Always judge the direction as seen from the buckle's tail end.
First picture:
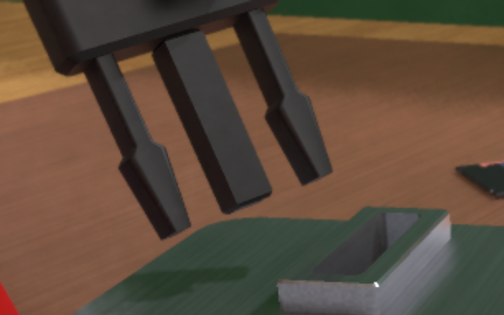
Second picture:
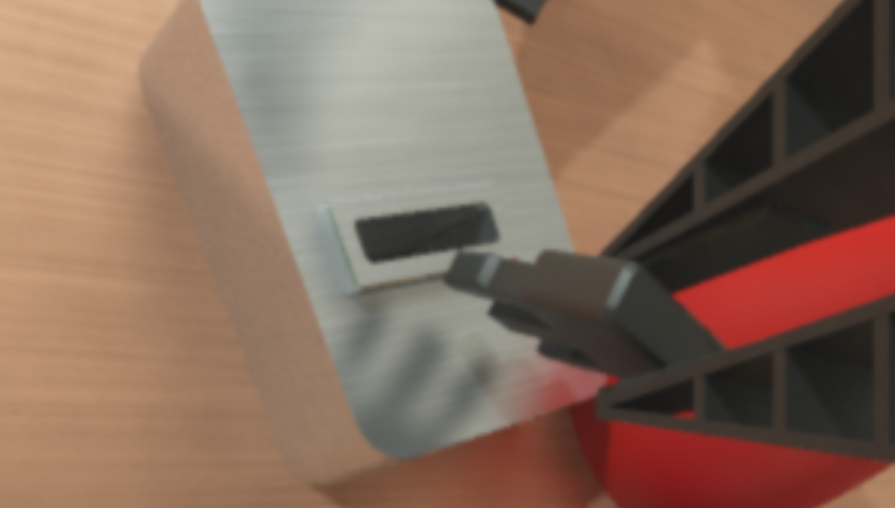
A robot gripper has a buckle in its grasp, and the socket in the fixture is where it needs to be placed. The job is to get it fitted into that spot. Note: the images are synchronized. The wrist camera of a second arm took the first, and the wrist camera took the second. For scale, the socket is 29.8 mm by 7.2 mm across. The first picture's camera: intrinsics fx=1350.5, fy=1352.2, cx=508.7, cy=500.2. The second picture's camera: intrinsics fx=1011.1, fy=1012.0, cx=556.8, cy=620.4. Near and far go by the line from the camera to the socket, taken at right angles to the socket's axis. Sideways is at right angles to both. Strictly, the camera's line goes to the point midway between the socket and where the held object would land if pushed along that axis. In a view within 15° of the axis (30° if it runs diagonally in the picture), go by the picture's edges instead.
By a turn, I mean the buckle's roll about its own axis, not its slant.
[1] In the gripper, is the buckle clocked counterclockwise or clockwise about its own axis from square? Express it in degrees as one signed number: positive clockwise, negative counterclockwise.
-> 18
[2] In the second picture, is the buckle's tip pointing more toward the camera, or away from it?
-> Away
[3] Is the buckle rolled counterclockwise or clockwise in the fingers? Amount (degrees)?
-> 18° clockwise
